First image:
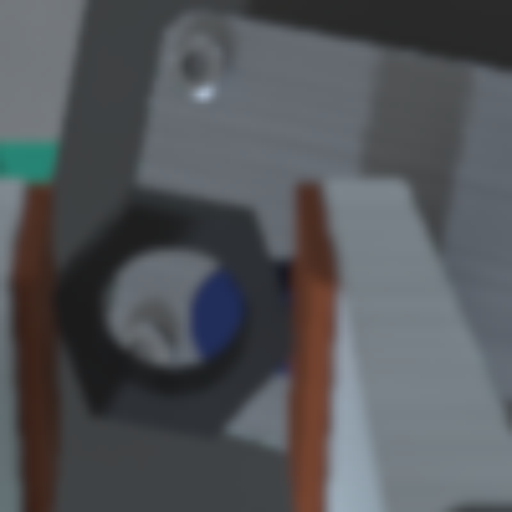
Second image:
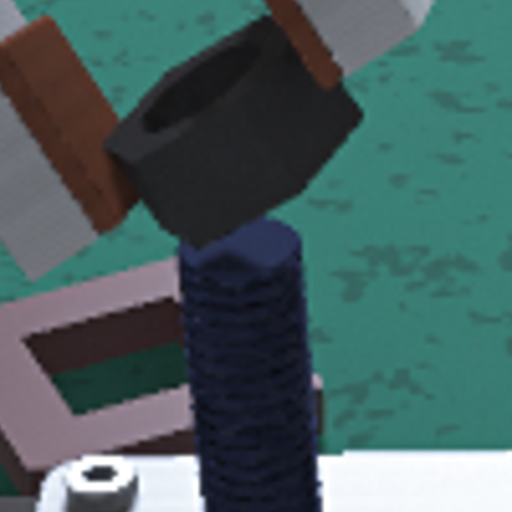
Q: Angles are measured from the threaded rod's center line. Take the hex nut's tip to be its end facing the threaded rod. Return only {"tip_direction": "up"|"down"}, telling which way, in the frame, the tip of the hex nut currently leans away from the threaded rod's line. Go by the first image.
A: {"tip_direction": "up"}
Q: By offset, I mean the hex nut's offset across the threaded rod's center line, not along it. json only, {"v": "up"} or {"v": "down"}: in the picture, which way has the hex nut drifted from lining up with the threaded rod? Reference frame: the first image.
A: {"v": "up"}
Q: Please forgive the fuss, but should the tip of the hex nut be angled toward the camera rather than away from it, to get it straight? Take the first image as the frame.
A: Yes
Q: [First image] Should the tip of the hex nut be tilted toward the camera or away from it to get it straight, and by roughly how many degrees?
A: Toward the camera, 27.6°
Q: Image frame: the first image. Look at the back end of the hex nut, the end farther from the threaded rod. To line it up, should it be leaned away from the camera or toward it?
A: Away
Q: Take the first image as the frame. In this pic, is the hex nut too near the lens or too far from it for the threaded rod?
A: Too far
